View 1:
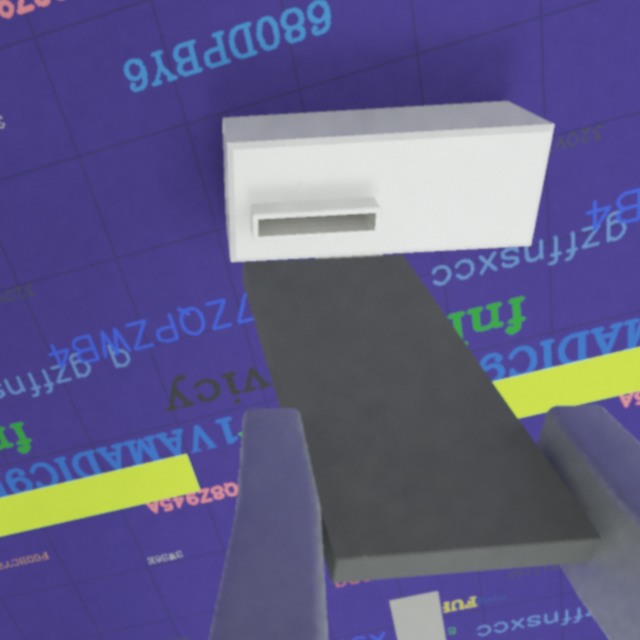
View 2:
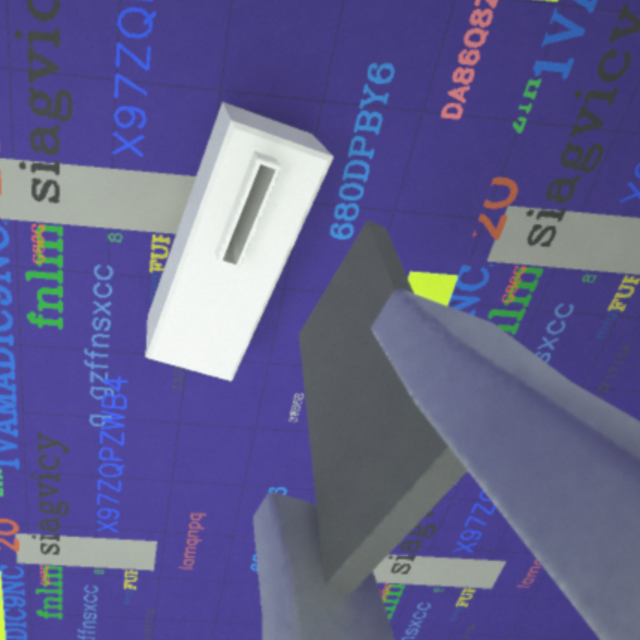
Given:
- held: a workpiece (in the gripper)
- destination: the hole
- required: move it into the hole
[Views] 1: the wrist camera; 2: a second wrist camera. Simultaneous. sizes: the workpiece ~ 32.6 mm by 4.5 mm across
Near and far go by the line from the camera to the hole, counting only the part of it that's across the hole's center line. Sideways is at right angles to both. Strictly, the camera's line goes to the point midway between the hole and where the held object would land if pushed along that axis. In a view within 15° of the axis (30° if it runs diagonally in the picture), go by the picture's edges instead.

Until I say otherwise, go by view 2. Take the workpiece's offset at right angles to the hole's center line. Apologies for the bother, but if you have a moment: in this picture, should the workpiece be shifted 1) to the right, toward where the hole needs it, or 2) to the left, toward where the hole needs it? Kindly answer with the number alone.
2
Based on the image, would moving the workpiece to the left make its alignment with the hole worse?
No
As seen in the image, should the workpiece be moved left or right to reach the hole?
Left
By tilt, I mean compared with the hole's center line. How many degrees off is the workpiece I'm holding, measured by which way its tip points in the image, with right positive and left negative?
8°
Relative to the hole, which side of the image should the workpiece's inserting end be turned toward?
Left
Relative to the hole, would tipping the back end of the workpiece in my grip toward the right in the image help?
Yes
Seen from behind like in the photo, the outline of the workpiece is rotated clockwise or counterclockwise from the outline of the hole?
clockwise
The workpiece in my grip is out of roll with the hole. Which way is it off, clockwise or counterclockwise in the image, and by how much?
Clockwise, by 3°.
